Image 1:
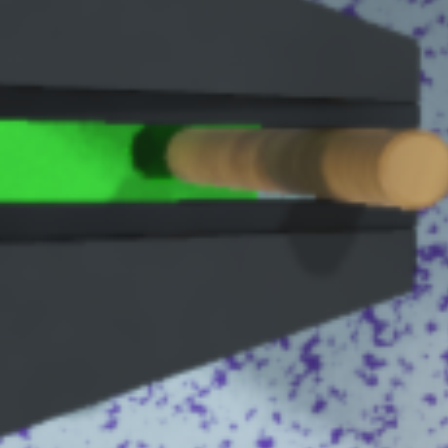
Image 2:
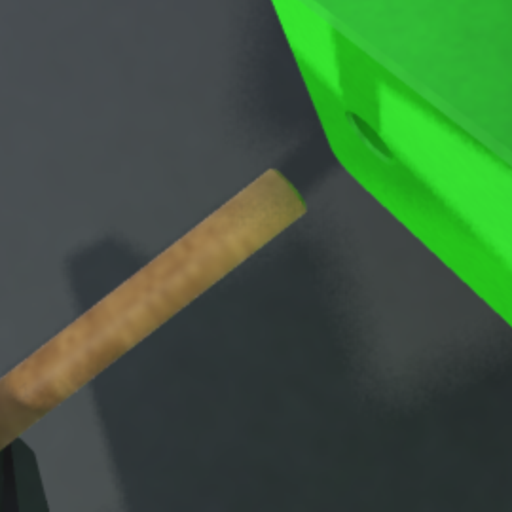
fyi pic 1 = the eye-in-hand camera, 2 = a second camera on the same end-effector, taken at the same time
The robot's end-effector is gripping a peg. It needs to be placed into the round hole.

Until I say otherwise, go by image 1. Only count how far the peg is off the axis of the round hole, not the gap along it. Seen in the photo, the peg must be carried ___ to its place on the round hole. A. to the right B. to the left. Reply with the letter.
B

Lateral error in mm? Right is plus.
0.6 mm

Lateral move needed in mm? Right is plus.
-0.6 mm
